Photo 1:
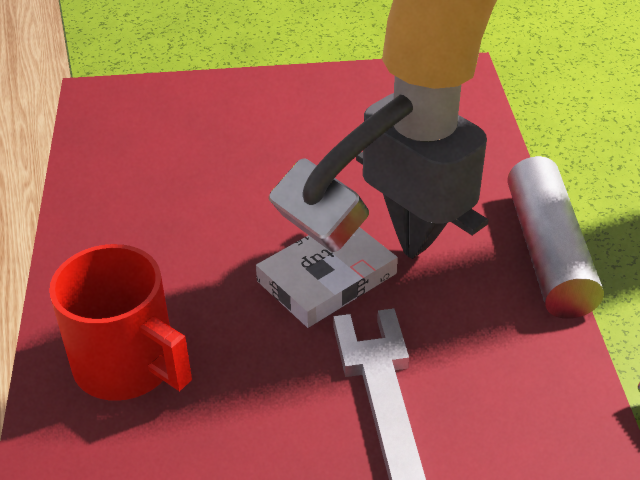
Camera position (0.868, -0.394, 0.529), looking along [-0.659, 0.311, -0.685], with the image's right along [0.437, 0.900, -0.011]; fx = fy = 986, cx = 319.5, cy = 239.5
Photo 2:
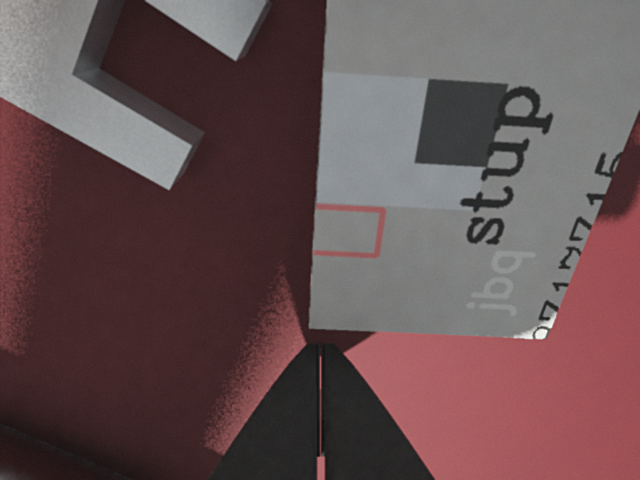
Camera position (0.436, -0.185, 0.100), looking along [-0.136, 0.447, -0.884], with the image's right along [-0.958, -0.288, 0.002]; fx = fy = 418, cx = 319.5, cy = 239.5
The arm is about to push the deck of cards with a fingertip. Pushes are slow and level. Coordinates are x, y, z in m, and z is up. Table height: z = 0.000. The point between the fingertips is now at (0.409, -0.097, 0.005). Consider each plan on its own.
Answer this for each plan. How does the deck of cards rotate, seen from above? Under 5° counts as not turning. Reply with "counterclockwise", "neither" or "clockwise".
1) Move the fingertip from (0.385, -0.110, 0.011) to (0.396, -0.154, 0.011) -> neither
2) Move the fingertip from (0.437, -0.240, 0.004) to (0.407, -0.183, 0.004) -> neither
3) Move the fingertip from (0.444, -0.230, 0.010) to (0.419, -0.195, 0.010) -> neither
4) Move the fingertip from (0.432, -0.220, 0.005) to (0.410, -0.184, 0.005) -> neither
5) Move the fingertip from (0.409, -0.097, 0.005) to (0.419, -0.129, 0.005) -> clockwise
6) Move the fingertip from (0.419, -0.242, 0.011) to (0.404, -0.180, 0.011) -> neither
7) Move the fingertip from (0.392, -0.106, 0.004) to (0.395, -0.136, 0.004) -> neither
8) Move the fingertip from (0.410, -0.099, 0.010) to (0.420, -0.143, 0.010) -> clockwise
